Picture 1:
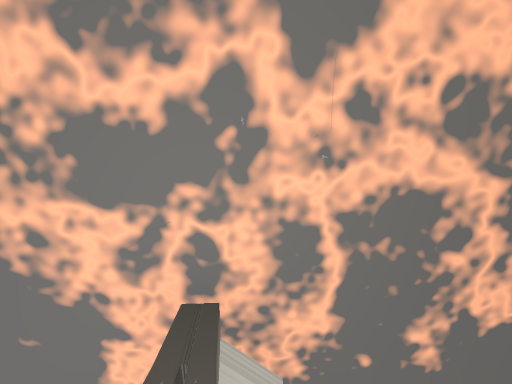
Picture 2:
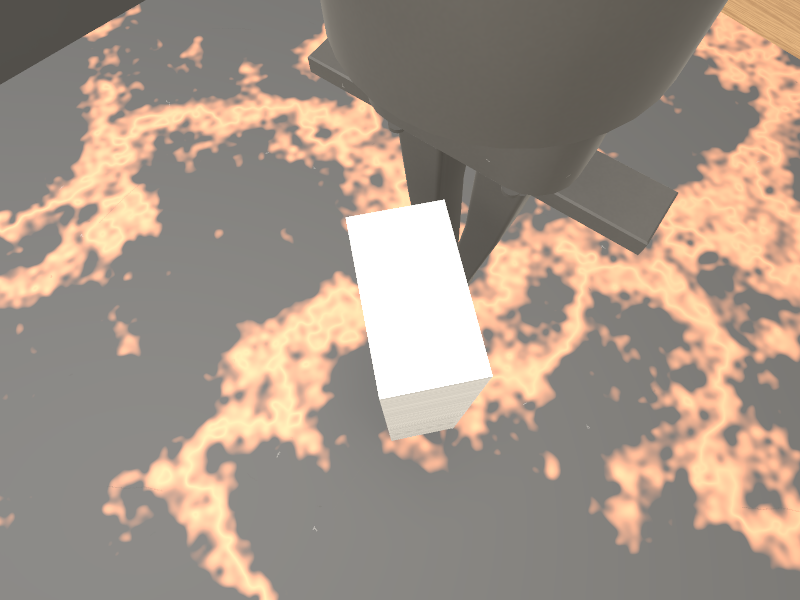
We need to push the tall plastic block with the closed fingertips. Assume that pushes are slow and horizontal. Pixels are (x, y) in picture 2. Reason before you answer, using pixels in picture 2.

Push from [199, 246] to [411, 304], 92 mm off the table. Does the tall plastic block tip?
Center of mass: [412, 347]
The push is 92 mm up, and the edge of the base is 16 mm past the center of mass.
Tipping takes table friction over about 0.2, and most tables have more.
Answer: Yes.
